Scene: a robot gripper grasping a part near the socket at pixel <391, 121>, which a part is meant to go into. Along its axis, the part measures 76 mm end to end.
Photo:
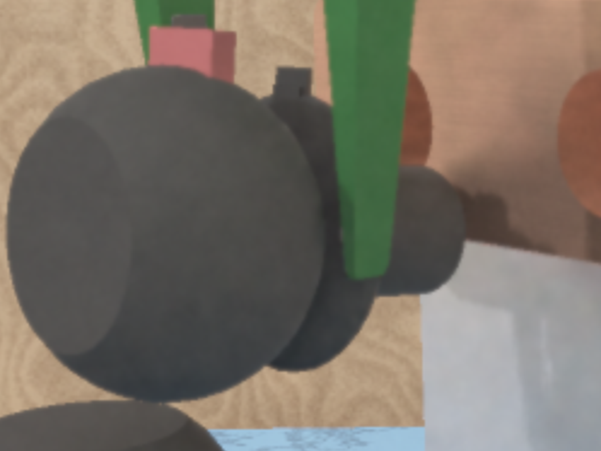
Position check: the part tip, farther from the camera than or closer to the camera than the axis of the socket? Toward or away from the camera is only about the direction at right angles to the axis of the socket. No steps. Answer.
Closer
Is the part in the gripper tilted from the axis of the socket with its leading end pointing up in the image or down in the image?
Down
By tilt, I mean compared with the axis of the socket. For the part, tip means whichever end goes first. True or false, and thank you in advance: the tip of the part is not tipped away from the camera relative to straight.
False
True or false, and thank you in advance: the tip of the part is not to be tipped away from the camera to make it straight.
True
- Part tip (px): (423, 230)
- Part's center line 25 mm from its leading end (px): (322, 231)
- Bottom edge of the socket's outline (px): (400, 186)
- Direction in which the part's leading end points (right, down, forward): [0.64, -0.03, 0.77]
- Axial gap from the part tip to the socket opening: 5 mm
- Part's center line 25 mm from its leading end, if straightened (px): (317, 245)
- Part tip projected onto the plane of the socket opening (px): (445, 226)
